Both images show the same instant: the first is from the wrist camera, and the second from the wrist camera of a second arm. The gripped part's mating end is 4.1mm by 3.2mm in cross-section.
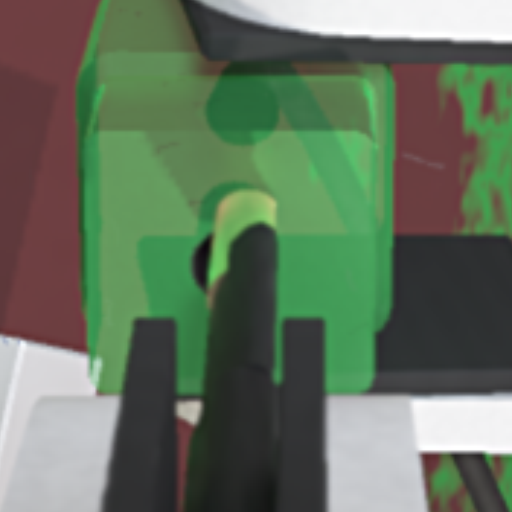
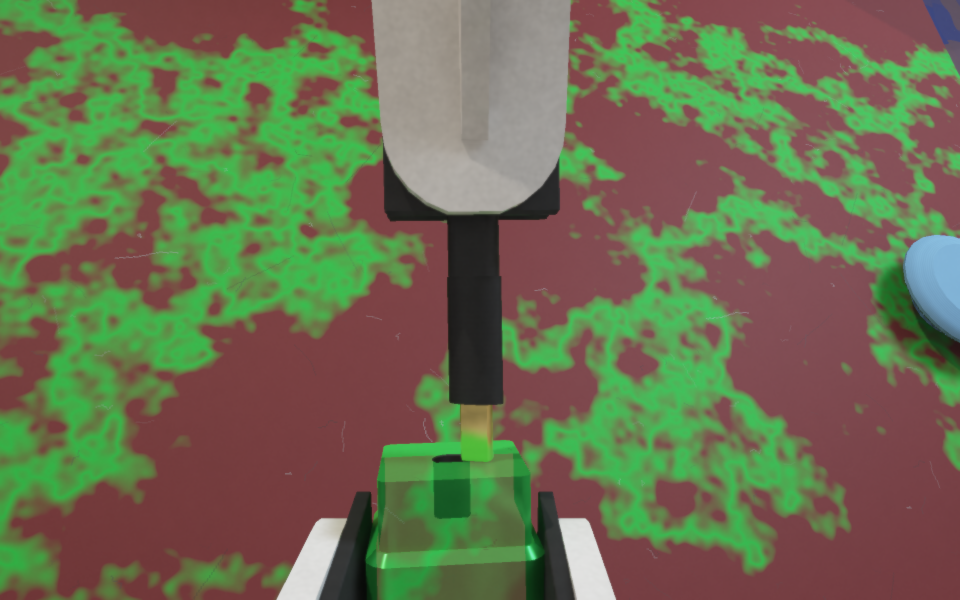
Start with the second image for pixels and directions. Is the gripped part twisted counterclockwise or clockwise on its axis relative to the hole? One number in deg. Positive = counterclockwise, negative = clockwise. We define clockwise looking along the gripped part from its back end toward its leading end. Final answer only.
-20

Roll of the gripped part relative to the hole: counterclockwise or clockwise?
clockwise

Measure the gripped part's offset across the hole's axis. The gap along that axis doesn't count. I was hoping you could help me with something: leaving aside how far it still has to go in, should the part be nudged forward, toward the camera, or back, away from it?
back
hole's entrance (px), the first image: (230, 265)
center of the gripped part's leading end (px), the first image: (248, 218)
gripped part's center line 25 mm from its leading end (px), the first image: (234, 445)
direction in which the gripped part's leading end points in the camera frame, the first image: [-0.01, -0.25, 0.97]
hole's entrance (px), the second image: (451, 458)
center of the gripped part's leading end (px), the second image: (477, 458)
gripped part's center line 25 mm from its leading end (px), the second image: (473, 260)
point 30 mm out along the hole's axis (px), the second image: (446, 223)
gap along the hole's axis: 0 mm
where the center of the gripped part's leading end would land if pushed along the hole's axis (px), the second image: (477, 460)
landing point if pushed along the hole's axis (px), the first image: (248, 217)
